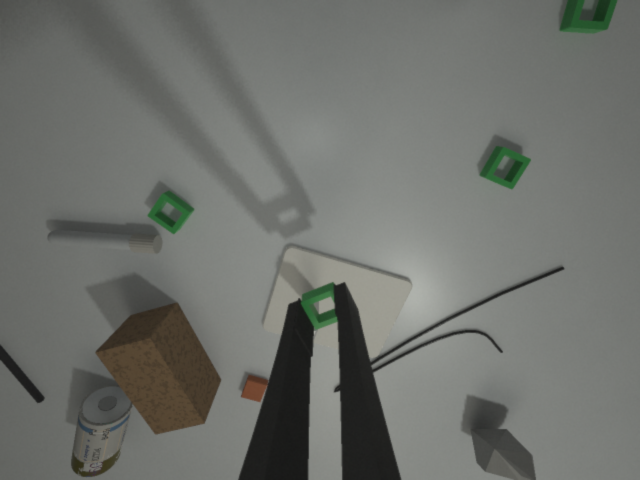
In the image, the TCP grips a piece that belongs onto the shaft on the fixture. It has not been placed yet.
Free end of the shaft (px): (309, 333)
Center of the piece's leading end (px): (324, 301)
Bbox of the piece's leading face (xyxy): [301, 281, 347, 320]
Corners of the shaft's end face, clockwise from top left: (306, 328), (315, 331), (312, 338), (303, 336)
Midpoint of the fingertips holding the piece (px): (323, 304)
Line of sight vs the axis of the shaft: 39 deg
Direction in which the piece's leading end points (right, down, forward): [0.00, -0.37, 0.93]
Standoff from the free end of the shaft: 4 mm
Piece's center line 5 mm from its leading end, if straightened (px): (324, 307)
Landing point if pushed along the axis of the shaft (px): (324, 297)
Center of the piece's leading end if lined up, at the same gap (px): (309, 338)
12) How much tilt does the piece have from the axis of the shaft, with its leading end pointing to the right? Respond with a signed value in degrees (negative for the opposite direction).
0
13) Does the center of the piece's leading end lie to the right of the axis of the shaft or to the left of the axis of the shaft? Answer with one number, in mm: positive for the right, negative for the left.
+8
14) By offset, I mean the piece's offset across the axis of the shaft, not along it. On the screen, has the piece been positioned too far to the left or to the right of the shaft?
It has been positioned too far to the right.
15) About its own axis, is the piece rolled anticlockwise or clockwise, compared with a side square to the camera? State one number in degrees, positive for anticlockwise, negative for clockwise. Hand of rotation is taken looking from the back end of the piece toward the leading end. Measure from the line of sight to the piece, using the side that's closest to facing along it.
+24
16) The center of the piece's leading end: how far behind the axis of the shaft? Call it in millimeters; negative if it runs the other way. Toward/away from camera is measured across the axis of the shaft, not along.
-24
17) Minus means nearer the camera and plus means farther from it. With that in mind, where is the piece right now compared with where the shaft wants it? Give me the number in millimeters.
-24 mm
